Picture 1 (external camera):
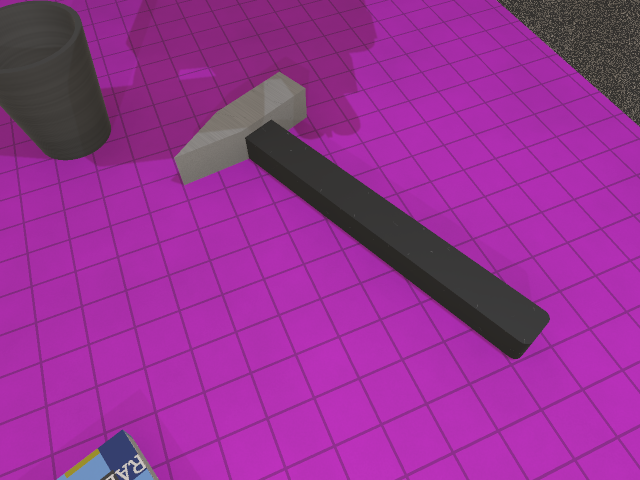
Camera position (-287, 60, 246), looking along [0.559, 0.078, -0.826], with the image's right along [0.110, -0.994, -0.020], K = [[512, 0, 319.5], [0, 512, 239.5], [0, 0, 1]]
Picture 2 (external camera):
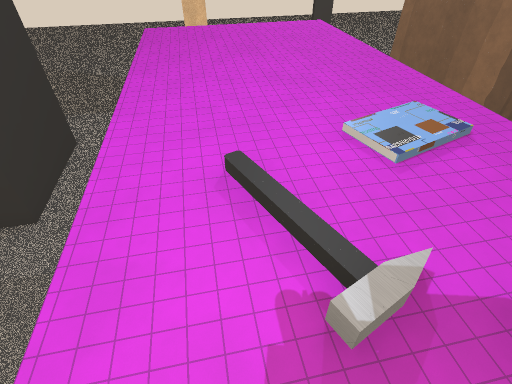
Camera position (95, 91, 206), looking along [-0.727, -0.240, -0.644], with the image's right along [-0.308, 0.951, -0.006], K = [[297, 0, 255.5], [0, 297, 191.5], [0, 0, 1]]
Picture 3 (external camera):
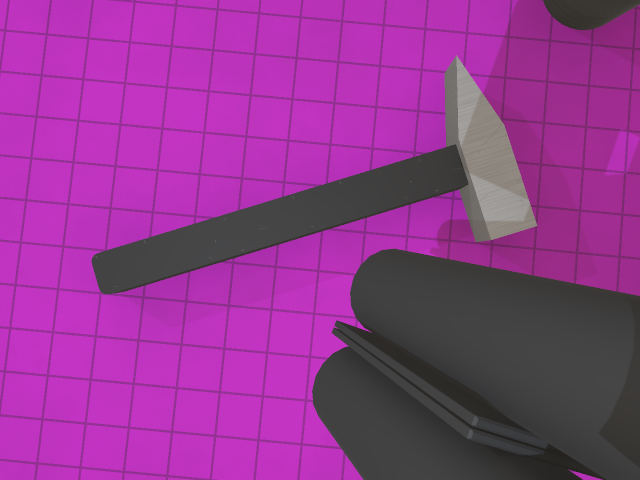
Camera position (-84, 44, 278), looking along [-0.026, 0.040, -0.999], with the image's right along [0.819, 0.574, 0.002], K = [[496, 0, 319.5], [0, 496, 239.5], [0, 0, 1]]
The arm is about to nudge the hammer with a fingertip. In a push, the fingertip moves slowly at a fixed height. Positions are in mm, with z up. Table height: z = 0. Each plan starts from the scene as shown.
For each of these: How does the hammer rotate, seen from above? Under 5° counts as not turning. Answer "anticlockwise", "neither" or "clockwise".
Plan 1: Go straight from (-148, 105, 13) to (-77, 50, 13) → anticlockwise
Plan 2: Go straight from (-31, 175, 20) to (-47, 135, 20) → neither
